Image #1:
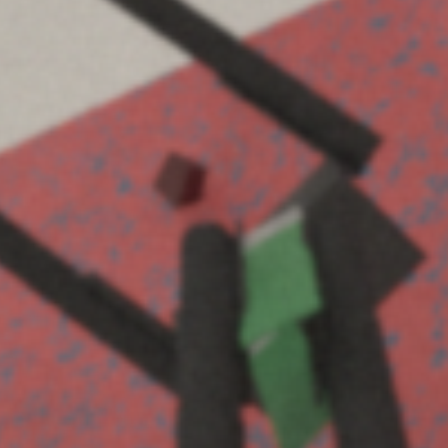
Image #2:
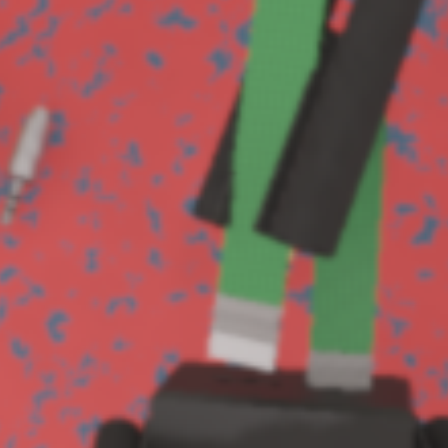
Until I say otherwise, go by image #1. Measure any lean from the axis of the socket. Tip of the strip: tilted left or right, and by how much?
Right by 5°
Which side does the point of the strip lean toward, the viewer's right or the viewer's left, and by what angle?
The viewer's right, 5°
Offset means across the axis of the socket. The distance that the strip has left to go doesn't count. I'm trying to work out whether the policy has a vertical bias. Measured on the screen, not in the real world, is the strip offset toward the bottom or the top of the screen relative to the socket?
Top
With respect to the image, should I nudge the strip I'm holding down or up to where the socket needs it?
down
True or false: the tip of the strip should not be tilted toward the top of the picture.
True
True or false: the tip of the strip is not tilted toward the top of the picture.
False
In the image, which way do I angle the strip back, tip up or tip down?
Tip down
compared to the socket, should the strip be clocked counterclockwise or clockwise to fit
counterclockwise
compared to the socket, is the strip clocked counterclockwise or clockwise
clockwise
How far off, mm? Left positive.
11.2 mm
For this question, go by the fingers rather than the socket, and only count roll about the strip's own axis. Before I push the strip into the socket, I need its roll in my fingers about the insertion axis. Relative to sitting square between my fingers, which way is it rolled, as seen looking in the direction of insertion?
Counterclockwise
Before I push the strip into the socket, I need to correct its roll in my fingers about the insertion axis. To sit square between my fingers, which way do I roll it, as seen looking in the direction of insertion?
Clockwise
